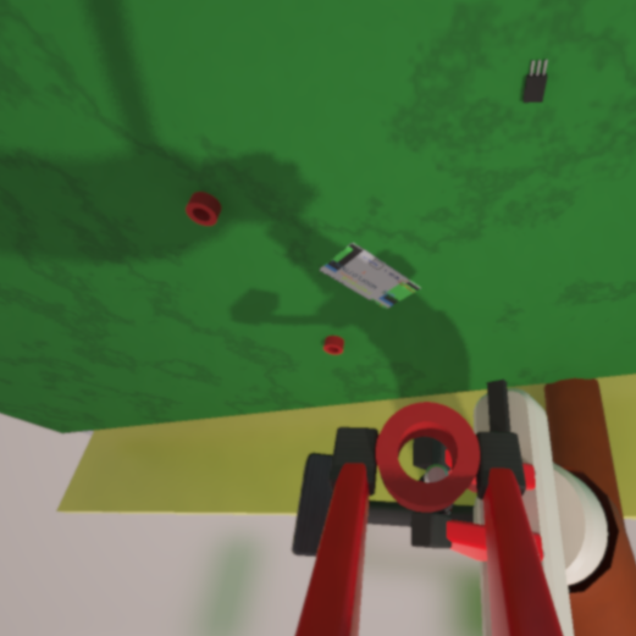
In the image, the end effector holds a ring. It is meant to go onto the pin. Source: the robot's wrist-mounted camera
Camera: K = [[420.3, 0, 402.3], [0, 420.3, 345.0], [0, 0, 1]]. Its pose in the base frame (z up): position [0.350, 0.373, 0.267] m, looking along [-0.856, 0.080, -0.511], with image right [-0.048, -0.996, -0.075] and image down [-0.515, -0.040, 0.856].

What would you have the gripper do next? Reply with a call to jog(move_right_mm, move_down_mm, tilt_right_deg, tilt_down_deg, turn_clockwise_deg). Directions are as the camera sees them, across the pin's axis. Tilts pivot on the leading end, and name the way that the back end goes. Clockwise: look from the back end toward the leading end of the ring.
jog(3.2, 1.6, -3, 0, 0)
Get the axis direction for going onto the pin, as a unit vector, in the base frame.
[-1.00, 0.00, -0.07]
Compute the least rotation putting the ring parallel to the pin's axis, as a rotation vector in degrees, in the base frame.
[0, 0, 3]
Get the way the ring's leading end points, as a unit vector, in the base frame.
[-1.00, 0.05, -0.07]
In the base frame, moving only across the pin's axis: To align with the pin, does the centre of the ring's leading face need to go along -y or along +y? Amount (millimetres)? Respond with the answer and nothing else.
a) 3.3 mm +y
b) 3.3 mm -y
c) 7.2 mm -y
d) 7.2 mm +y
b
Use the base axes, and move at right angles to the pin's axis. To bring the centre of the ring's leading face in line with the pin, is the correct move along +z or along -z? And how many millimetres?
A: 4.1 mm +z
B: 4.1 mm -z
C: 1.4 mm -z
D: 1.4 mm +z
D
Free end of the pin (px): (436, 476)
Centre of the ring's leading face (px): (425, 462)
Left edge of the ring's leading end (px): (379, 463)
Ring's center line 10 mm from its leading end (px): (426, 454)
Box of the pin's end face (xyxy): [427, 467, 446, 485]
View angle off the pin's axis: 10 degrees
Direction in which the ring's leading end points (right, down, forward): [0.00, 0.45, 0.89]
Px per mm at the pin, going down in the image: 3.7
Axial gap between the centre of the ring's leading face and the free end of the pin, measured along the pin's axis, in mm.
Unclear from nearly end-on: probably 4 to 17 mm. A side view would settle it.
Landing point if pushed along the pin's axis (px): (425, 470)
